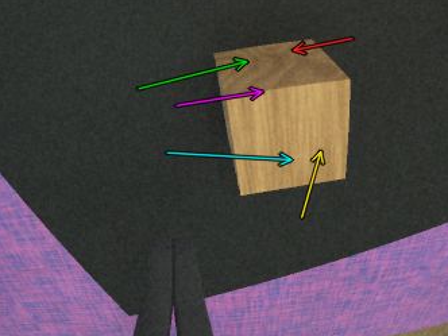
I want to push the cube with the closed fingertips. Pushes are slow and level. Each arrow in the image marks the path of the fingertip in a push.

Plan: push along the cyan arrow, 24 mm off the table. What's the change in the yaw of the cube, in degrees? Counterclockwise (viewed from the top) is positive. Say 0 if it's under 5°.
47

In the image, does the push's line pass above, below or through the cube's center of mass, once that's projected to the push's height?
Below it

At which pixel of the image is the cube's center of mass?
(279, 112)

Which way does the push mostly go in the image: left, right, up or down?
right

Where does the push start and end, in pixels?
From (167, 152) to (291, 159)
